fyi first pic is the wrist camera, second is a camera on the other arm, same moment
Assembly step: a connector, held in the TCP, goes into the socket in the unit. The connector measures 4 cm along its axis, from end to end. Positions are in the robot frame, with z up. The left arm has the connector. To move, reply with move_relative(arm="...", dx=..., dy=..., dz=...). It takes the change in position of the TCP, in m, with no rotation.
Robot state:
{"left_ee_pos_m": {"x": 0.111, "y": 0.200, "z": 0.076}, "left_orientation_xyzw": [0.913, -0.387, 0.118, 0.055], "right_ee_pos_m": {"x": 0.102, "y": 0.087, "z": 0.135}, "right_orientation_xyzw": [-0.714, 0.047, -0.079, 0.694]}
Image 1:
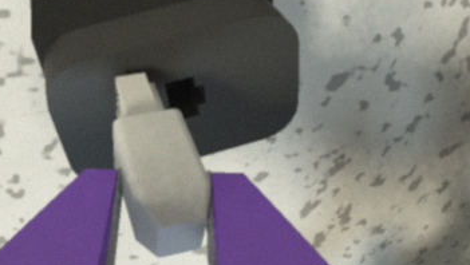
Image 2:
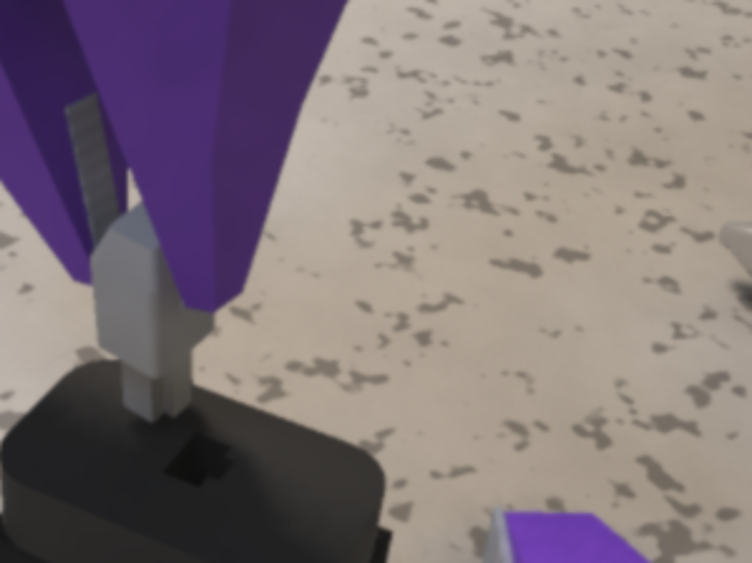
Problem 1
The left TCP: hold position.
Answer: move_relative(arm="left", dx=0.000, dy=0.000, dz=0.000)
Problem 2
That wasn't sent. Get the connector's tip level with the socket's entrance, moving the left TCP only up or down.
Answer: move_relative(arm="left", dx=0.000, dy=0.000, dz=-0.003)
